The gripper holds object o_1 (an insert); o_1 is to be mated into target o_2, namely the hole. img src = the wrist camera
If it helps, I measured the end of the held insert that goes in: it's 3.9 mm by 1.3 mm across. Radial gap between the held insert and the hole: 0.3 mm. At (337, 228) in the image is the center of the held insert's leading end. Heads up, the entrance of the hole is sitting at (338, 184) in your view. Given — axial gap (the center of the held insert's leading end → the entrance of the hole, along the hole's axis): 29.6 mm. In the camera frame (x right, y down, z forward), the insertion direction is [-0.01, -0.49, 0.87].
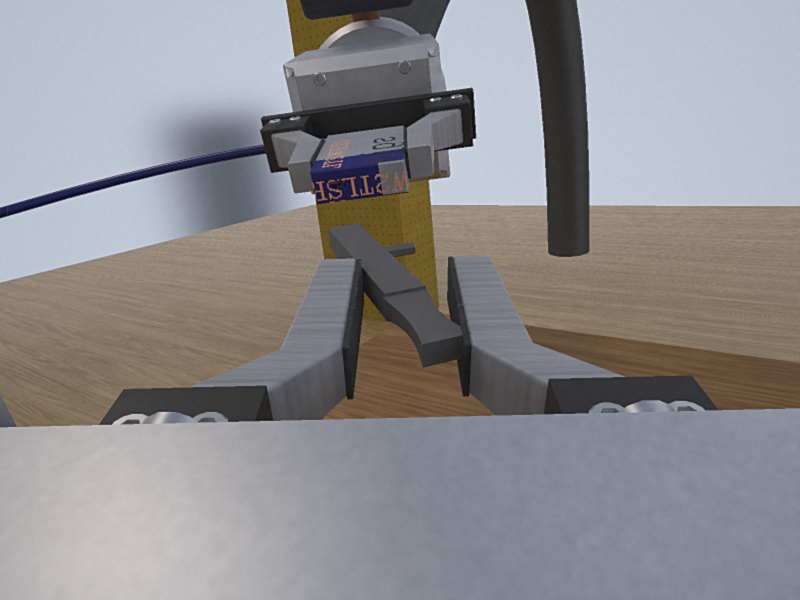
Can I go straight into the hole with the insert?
No. Swing the insert's back end 18 degrees left and 12 degrees to the far side, pivoting on its tip. Twist it 6 degrees counterclockwise, as seen from its back end. Move the insert 3 mm left and 1 mm to the near side. Then slide it straight in.
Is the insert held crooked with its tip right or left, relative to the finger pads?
left
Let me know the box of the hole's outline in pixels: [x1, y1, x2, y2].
[330, 180, 345, 188]
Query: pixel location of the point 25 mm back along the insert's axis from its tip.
(367, 261)
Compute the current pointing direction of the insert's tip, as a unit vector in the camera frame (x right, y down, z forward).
[-0.36, -0.38, 0.85]
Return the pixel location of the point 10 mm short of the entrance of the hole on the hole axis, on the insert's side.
(334, 195)
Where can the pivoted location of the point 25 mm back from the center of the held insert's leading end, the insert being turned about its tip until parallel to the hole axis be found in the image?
(325, 274)
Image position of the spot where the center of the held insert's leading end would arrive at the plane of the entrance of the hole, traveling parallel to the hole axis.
(347, 191)
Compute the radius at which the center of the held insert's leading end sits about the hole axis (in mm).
4
